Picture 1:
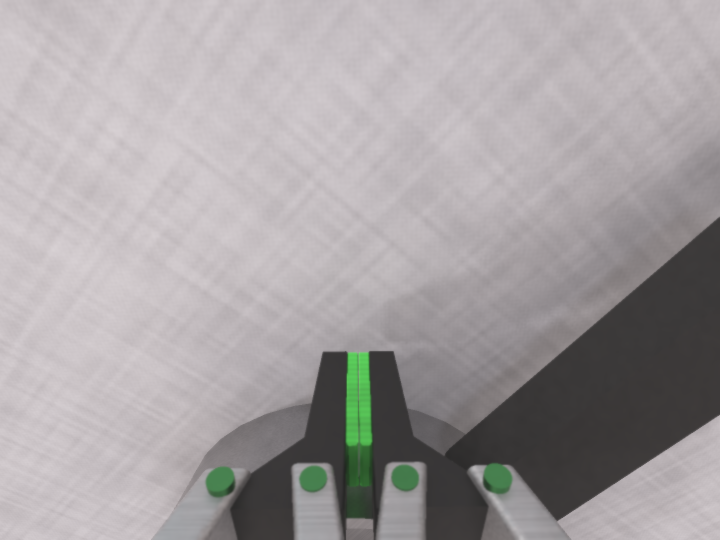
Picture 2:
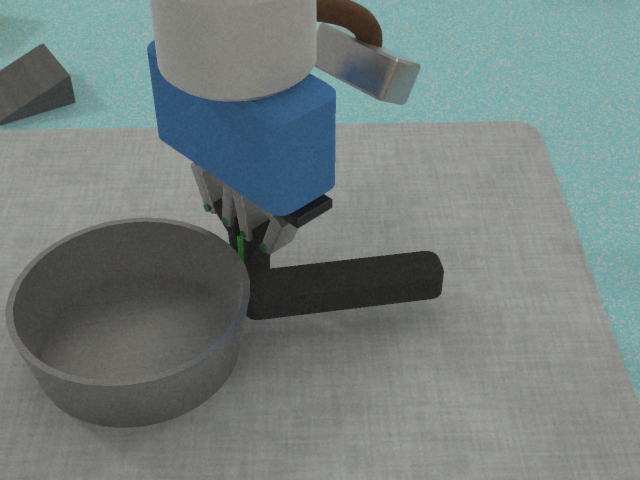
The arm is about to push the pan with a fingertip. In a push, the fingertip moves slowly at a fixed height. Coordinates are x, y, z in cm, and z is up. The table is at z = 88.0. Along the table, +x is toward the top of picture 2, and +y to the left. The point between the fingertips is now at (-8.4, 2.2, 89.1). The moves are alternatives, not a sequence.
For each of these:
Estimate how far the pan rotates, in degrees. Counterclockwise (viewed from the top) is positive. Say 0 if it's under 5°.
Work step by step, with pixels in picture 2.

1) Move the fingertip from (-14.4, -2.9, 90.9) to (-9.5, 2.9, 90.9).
Center of mass: (153, 326)
Path: (346, 323) to (235, 257)
Looking along the push, its line passes 5.3 cm right of the center of mass.
Pushing on the right turns it counterclockwise.
Answer: 37

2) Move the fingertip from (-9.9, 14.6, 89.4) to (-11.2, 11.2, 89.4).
Center of mass: (153, 326)
Path: (16, 283) to (75, 300)
Looking along the push, its line passes 0.2 cm left of the center of mass.
That leaves almost no lever to turn it.
Answer: 0

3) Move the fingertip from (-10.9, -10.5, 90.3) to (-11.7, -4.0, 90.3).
Center of mass: (153, 326)
Path: (492, 283) to (368, 294)
The line of the push goes through the center of mass.
That leaves almost no lever to turn it.
Answer: 0
